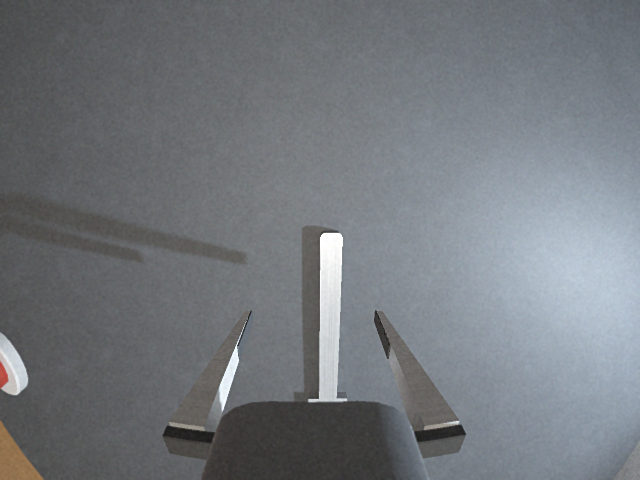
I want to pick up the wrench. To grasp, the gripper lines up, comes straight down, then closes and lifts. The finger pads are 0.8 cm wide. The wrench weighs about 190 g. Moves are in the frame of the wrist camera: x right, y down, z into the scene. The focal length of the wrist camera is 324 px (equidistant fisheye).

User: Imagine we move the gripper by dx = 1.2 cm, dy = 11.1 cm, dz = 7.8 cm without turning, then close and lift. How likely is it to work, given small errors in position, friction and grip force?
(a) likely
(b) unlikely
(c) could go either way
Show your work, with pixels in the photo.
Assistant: Open fingertips: (290, 415) and (368, 414)
Their height above the table: 0.5 cm
Way in: clear.
The fingers overlap it by 0.4 cm from their tips.
Width at the pads: 3.1 cm
Once gripped, the pads press on it head-on.
Weight: about 190 g
Center of mass: (328, 352), 7.0 cm horizontally from the middle of where it's gripped
The pads can hold that.
Answer: a
